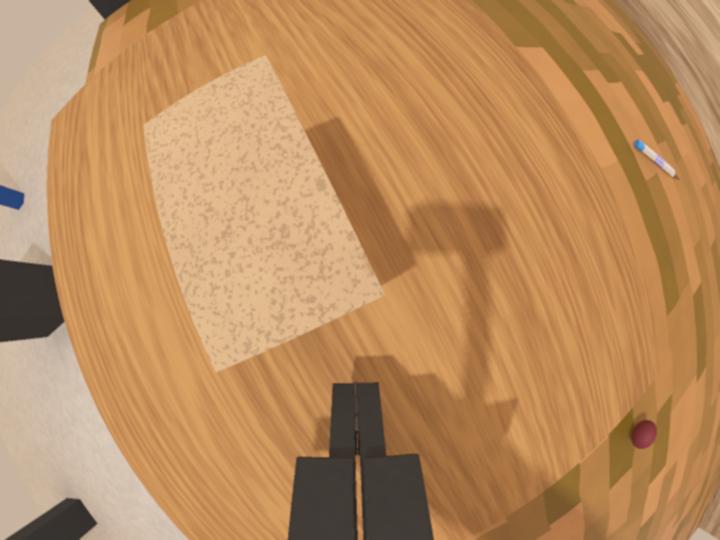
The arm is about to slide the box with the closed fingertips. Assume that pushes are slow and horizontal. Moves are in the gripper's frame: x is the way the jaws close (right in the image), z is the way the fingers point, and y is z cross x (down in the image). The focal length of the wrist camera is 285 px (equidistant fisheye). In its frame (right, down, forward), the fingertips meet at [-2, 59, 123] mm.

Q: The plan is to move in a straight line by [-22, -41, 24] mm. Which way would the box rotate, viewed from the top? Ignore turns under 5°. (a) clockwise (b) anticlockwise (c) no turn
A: c
